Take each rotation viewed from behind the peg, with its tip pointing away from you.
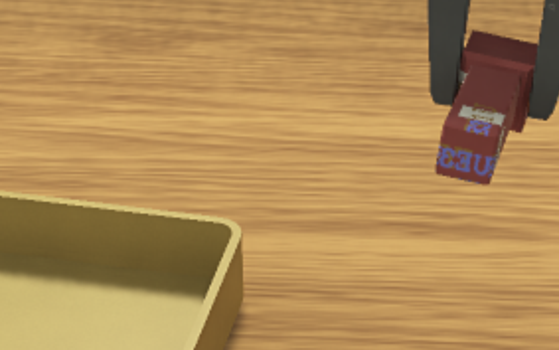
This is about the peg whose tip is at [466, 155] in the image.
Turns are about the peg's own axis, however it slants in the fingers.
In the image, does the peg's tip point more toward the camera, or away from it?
toward
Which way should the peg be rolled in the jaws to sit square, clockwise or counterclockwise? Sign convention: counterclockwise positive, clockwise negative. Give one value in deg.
-3
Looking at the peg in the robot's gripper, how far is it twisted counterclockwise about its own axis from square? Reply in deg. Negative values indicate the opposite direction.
3
